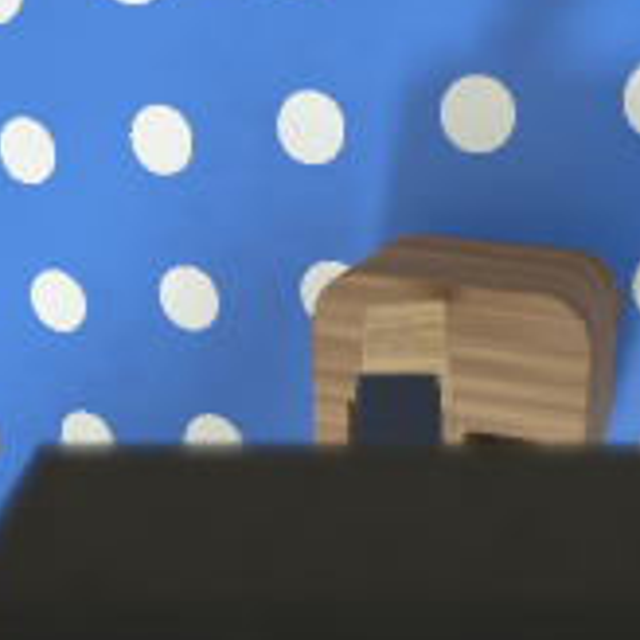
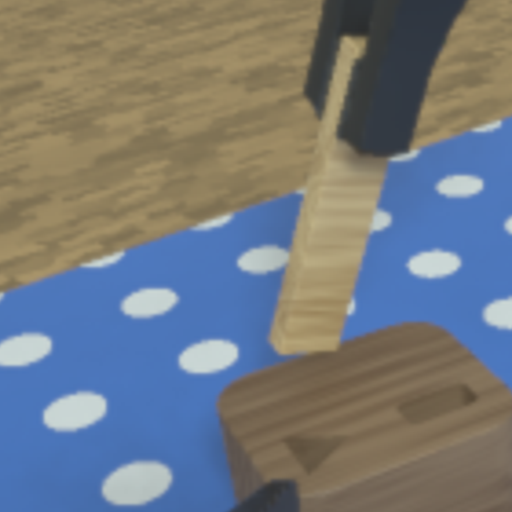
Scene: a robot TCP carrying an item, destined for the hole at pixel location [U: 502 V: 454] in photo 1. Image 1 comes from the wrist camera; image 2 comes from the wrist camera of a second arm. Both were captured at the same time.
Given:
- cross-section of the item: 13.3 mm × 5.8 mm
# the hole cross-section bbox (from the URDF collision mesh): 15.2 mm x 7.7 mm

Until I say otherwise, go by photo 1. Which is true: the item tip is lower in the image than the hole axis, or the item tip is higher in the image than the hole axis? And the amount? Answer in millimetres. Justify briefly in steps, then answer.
Leading end at (406, 318), hole at (502, 454)
Gap along the axis ≈ 5.6 mm
Pushed straight in, it lands at (416, 309)
Its miss has a component of 134.5 px up in the image
Scale that way ≈ 5.27 px/mm
Offset = 134.5 / 5.27 = 25.5 mm
Answer: higher, 25.5 mm
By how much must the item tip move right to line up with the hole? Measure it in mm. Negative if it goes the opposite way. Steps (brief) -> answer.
Leading end at (406, 318), hole at (502, 454)
Gap along the axis ≈ 5.6 mm
Pushed straight in, it lands at (416, 309)
Its miss has a component of 89.2 px left
Scale that way ≈ 5.47 px/mm
Offset = 89.2 / 5.47 = 16.3 mm
Answer: 16.3
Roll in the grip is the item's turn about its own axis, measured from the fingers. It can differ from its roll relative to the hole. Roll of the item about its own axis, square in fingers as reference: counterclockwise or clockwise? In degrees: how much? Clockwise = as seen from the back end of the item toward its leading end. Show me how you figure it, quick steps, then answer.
Across its leading end, its midline runs from (367, 321) to (445, 315)
Square in the fingers, that would run from (367, 318) to (445, 318)
So it's rolled about 4° counterclockwise
Answer: counterclockwise, 4°
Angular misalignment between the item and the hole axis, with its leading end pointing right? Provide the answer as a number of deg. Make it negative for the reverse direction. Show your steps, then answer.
Leading end at (406, 318)
20 mm back along its center line: (407, 368)
If it were straight, that would be at (364, 355)
The difference has a component of 40.3 px right
At about 6.12 px/mm, that's 40.3 / 6.12 = 6.6 mm
Its back end leans asin(6.6 / 20) = 19° that way, so its leading end points left
Answer: -19
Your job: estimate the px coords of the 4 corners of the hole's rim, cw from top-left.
(462, 429), (545, 441), (542, 481), (460, 467)
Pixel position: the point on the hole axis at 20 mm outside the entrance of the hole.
(472, 503)
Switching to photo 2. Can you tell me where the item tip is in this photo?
(302, 346)
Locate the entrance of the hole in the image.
(437, 403)
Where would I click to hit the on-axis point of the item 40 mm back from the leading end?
(350, 164)
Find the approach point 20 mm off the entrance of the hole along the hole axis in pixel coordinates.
(430, 316)
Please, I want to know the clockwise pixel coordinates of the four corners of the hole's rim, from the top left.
(393, 406), (462, 380), (481, 399), (411, 426)
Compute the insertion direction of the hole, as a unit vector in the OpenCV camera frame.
[0.03, 0.84, 0.54]
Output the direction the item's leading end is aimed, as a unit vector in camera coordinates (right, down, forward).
[-0.30, 0.85, 0.43]
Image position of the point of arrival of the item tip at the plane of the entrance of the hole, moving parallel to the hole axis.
(306, 368)
